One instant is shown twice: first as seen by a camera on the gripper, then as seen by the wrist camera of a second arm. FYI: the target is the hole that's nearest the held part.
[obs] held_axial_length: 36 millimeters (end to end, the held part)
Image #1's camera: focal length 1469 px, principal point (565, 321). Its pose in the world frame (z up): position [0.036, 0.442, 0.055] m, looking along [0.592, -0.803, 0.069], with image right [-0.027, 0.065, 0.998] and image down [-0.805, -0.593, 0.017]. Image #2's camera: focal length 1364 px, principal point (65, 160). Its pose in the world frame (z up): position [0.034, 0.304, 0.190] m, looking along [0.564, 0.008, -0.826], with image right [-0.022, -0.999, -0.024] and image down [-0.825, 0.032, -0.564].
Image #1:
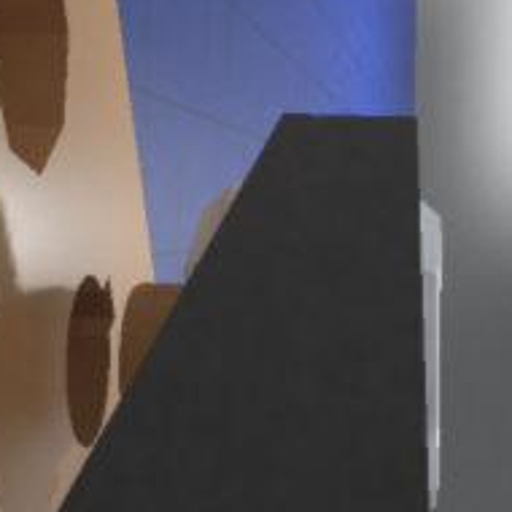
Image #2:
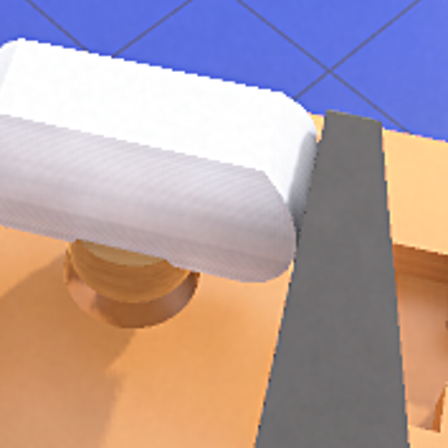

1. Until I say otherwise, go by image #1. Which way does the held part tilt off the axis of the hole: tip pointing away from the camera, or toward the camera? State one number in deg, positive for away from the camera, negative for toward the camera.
-0.2
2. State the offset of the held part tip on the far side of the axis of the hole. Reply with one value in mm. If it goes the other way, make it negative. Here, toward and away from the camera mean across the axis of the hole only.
0.1
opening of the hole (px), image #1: (89, 361)
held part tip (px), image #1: (135, 361)
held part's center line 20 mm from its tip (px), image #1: (306, 364)
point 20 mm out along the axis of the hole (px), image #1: (261, 363)
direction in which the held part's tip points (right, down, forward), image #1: [-1.00, -0.02, -0.07]
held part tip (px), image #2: (132, 248)
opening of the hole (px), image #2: (131, 267)
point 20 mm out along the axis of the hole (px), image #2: (133, 194)
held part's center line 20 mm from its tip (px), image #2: (135, 172)
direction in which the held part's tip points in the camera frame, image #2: [0.02, 0.57, 0.82]
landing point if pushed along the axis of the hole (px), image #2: (131, 266)
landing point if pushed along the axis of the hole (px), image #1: (89, 360)
